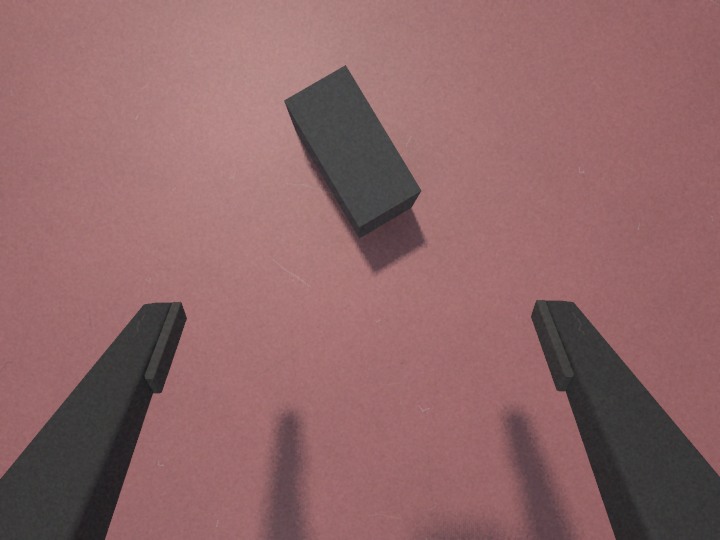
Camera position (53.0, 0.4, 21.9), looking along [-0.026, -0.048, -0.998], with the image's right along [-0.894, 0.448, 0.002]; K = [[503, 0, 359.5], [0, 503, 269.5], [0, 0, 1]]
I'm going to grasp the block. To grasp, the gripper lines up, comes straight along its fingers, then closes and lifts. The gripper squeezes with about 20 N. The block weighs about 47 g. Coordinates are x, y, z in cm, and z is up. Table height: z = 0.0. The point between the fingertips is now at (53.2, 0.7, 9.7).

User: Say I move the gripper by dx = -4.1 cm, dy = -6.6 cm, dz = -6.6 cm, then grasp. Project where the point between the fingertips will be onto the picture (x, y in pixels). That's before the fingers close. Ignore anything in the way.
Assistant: (378, 101)

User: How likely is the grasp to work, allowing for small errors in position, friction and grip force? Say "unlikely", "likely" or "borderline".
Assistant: likely
